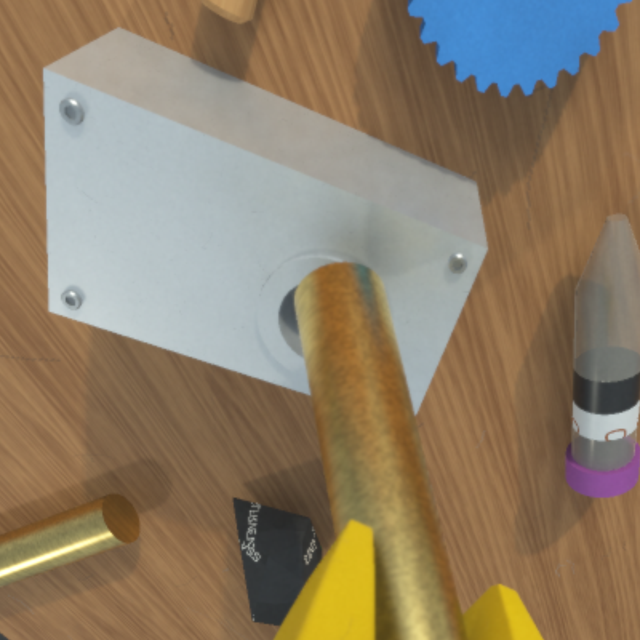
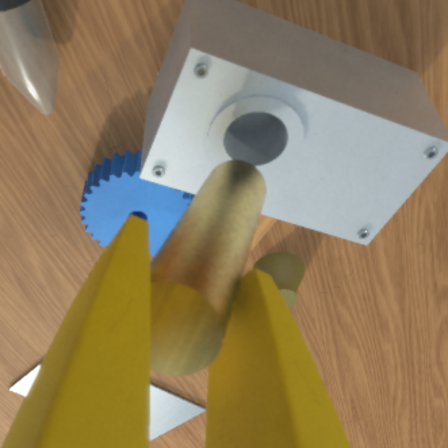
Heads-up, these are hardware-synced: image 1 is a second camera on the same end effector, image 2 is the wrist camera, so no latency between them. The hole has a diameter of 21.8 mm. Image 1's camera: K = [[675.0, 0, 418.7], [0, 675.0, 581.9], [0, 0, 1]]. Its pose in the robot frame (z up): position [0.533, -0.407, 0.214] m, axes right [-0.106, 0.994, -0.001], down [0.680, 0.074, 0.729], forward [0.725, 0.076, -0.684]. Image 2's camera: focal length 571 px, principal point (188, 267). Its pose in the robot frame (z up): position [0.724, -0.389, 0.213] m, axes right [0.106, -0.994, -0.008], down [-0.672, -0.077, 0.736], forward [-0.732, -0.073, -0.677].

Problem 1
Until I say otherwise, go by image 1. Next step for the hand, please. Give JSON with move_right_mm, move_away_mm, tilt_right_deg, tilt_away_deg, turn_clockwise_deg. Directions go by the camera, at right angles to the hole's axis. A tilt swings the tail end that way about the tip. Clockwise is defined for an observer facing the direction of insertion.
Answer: {"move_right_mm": -3.0, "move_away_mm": 13.1, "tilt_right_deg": -17, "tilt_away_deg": -19, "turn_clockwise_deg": 0}
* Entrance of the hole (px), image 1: (322, 324)
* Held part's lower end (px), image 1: (340, 298)
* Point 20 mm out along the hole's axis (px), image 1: (313, 364)
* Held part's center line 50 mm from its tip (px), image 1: (380, 491)
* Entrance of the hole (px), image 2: (255, 140)
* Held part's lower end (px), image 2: (235, 189)
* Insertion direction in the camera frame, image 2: [0.01, -0.74, 0.68]
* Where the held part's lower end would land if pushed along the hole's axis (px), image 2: (234, 168)
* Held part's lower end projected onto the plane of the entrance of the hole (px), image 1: (344, 276)
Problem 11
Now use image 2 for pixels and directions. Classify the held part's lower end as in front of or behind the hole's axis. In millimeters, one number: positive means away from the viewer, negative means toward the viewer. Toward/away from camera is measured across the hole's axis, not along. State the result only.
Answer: 11
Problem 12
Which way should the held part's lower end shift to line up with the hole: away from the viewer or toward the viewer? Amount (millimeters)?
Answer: Toward, 11 mm
